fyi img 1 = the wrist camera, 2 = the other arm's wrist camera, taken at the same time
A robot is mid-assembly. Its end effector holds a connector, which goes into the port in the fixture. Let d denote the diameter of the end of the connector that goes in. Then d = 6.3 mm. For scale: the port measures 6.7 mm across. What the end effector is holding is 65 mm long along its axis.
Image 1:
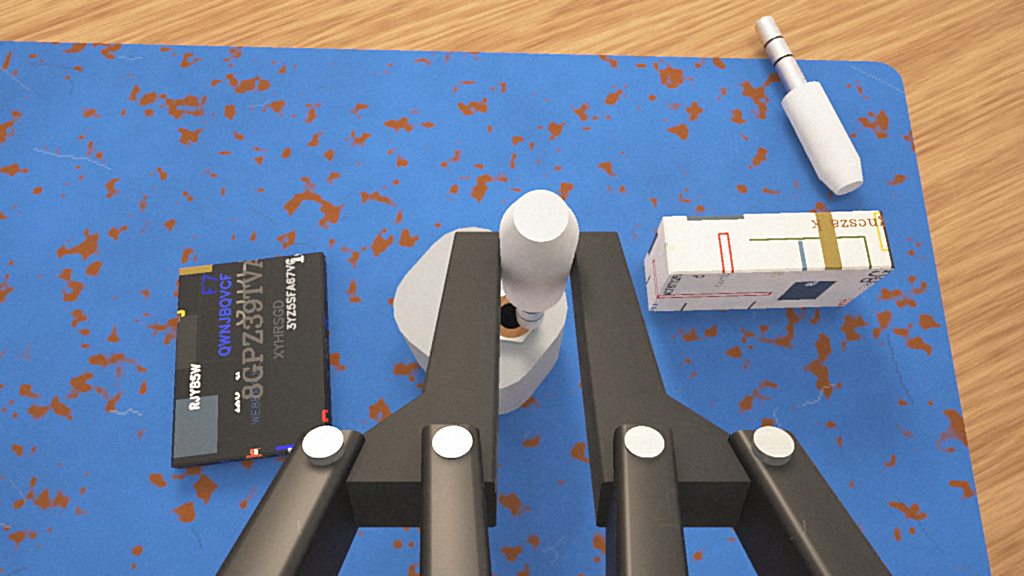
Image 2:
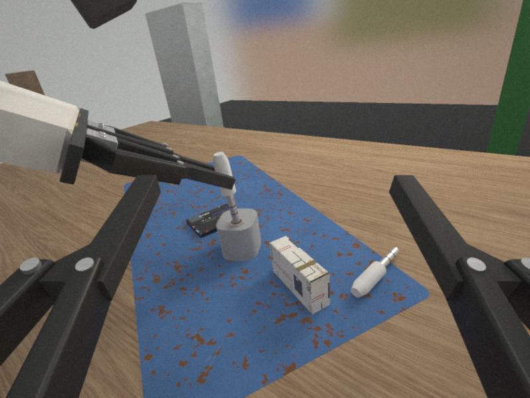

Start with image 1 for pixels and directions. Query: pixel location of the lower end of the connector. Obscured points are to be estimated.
x=530, y=317
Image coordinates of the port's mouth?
x=511, y=315
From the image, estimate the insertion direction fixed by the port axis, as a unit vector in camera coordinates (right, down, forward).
[0.01, 0.34, 0.94]
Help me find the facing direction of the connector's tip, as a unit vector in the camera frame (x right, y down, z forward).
[0.00, 0.27, 0.96]
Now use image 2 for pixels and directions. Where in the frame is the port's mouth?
x=236, y=221
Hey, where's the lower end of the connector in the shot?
x=236, y=221
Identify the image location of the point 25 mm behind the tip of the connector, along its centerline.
x=230, y=197
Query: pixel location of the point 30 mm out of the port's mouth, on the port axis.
x=231, y=191
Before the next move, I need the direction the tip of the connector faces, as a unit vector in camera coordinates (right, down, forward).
[0.17, 0.85, 0.49]
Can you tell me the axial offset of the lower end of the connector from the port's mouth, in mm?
3
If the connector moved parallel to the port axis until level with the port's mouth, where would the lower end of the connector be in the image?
x=237, y=224
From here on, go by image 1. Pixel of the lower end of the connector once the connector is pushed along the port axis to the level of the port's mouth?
x=529, y=320
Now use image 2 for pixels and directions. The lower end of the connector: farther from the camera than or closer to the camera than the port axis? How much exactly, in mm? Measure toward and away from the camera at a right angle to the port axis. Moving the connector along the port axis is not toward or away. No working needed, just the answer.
5 mm closer
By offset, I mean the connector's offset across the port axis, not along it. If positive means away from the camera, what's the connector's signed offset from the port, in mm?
-5 mm
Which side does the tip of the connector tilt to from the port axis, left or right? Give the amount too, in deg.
4° right
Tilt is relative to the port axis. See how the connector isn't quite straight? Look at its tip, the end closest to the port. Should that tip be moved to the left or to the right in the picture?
Left
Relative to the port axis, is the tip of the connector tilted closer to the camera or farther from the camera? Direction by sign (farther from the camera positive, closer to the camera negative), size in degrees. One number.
+2
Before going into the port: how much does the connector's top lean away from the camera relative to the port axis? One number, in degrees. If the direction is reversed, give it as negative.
-2
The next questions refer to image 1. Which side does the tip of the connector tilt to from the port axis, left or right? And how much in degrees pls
1° left
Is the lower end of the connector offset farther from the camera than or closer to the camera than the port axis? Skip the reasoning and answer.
closer
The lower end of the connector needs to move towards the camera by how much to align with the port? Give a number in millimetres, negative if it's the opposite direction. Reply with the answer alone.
-1
